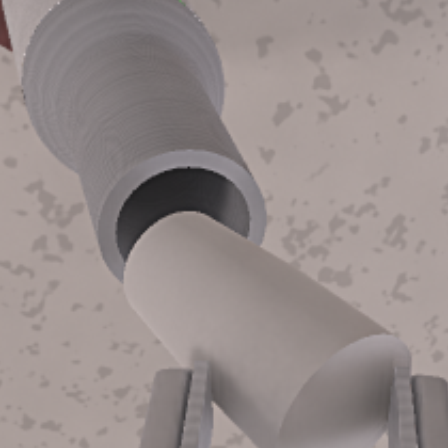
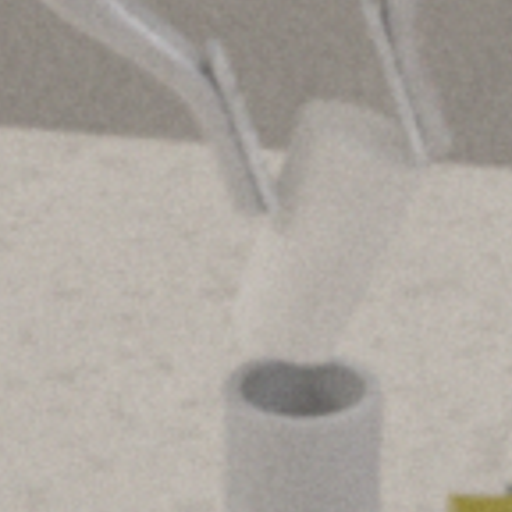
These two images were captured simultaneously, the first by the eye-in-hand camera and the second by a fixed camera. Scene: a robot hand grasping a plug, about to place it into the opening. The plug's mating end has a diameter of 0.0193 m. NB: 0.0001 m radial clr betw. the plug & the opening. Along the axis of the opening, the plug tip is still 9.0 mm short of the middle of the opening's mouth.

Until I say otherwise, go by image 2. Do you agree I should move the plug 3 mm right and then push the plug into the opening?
No. Tilt the plug's back end 21° left, pivoting on its leading end. Then make that move, and slide it straight in.
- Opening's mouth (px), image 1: (184, 229)
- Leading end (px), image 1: (175, 266)
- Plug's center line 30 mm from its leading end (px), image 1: (316, 385)
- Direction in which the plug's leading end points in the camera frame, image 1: [-0.63, -0.56, 0.54]
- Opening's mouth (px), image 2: (303, 387)
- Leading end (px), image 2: (282, 336)
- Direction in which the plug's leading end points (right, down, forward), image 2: [-0.41, 0.83, 0.37]
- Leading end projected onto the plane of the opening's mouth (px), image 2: (282, 387)
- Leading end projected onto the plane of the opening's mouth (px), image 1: (162, 231)
